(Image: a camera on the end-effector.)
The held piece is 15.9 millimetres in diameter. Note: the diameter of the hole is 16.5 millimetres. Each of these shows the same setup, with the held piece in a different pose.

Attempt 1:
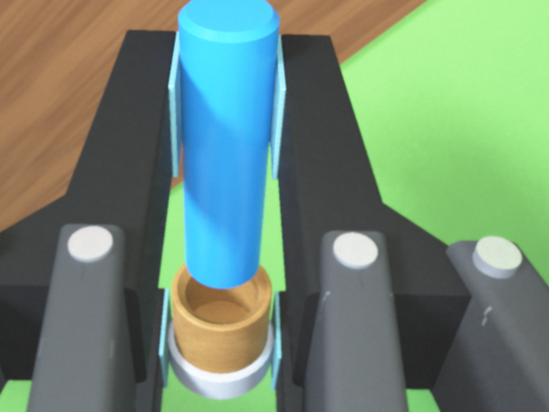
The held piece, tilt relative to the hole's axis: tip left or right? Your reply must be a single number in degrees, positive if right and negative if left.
0

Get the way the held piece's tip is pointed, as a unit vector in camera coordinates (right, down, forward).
[-0.03, 0.77, 0.64]

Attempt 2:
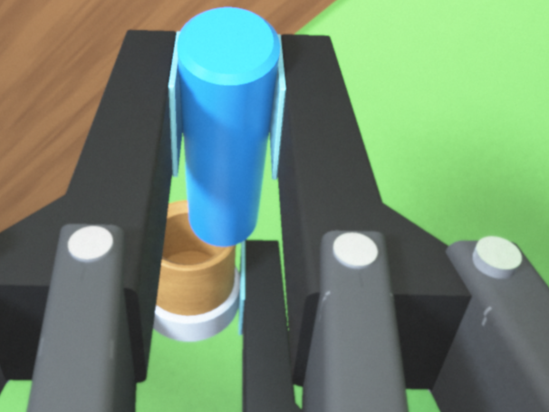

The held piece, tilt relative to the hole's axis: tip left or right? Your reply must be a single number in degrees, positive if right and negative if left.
1

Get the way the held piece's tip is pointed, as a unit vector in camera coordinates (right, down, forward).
[-0.03, 0.54, 0.84]
